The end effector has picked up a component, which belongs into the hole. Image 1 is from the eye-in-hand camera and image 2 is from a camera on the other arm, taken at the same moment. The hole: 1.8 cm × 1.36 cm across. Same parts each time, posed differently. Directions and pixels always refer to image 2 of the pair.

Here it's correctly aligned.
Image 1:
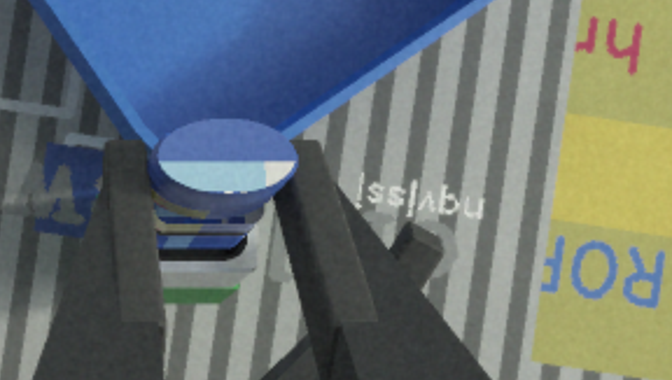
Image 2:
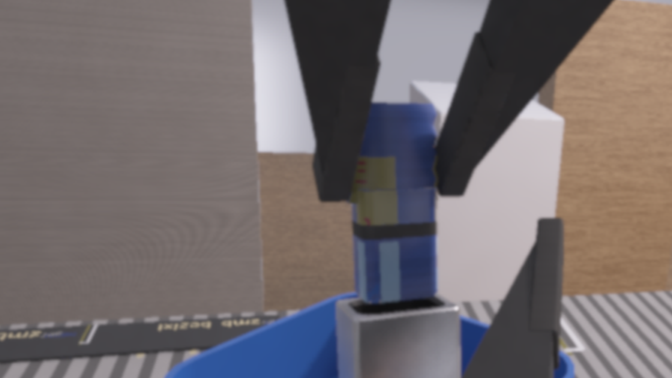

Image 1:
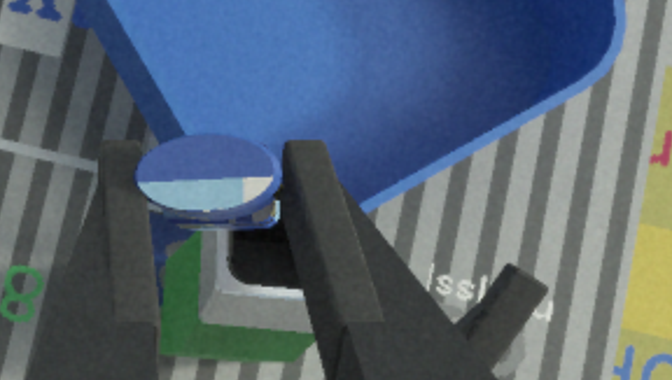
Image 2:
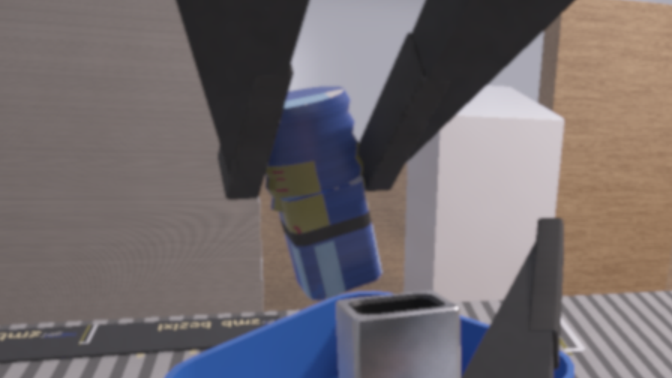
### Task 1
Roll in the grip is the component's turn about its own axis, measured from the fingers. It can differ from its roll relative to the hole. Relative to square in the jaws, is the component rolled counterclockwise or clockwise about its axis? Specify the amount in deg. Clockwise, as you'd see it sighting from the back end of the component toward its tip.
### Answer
2 deg counterclockwise
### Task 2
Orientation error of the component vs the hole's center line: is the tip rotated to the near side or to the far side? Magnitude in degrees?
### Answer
19 deg to the far side
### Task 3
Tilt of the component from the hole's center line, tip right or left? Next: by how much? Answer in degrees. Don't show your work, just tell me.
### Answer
8 deg right
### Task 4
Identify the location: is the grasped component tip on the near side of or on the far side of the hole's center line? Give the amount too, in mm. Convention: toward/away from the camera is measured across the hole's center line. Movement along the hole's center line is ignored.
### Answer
3.7 mm to the far side
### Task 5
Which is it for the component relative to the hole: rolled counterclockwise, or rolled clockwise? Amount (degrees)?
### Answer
5 deg counterclockwise

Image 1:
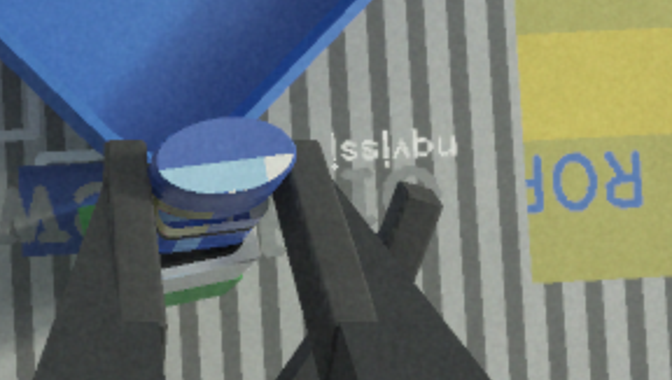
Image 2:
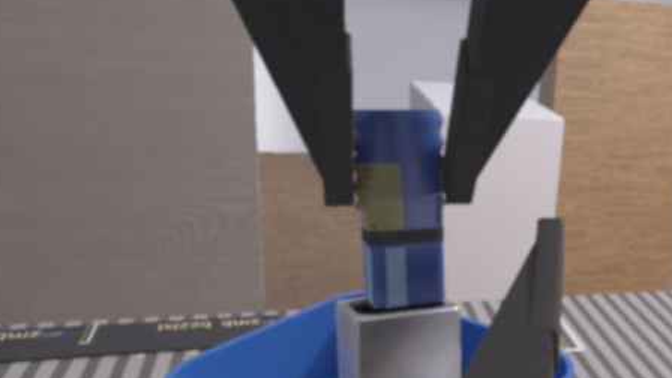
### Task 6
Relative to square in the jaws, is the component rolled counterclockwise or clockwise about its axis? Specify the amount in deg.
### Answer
7 deg counterclockwise
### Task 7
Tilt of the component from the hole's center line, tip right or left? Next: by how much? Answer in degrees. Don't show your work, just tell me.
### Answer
1 deg right
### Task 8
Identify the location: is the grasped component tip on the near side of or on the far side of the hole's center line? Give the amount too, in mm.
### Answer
0.8 mm to the far side
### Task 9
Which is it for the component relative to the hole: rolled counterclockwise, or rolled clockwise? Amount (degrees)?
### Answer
5 deg clockwise

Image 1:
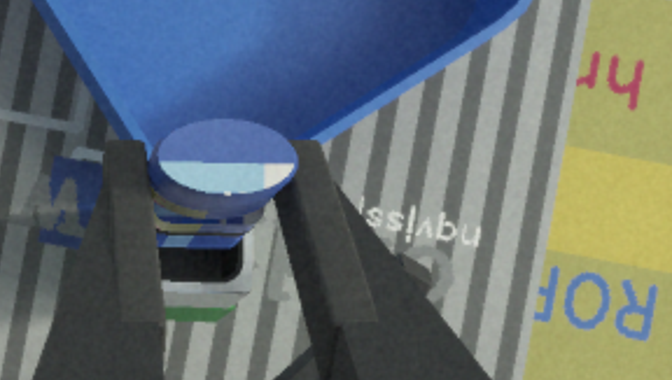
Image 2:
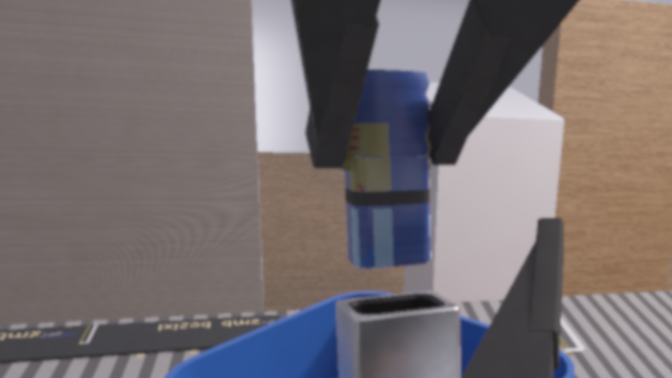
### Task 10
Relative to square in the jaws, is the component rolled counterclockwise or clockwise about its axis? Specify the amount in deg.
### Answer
1 deg clockwise
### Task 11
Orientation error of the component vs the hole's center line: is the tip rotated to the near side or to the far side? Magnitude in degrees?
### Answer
0 deg
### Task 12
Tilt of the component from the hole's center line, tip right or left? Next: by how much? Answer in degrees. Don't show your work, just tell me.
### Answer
0 deg
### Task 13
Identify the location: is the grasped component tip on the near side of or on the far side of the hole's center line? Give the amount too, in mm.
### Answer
2.6 mm to the far side
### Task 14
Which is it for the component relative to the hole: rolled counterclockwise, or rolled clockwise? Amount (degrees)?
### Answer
1 deg counterclockwise

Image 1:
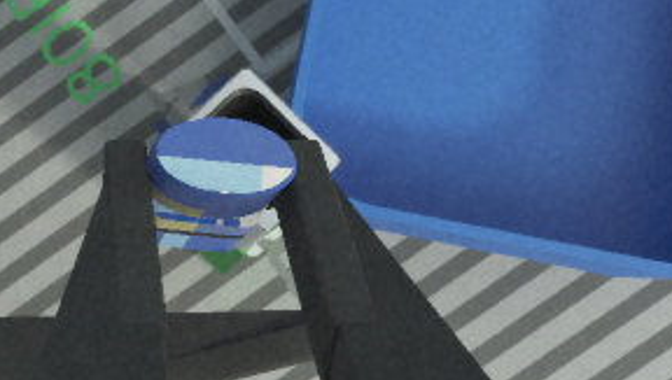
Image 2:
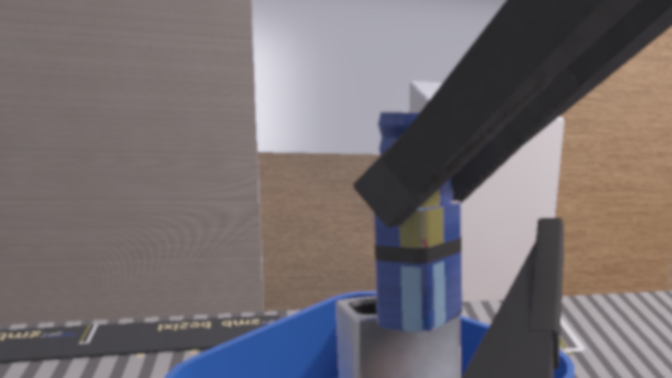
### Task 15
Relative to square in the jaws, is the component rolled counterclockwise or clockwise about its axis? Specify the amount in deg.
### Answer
6 deg clockwise
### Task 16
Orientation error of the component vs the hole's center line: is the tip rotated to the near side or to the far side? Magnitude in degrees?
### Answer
0 deg
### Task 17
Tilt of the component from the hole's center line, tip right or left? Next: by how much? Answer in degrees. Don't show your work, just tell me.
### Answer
0 deg
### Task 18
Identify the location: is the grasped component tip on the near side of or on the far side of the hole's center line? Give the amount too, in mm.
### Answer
15.6 mm to the near side
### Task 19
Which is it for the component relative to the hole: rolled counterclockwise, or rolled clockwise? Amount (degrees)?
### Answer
41 deg counterclockwise
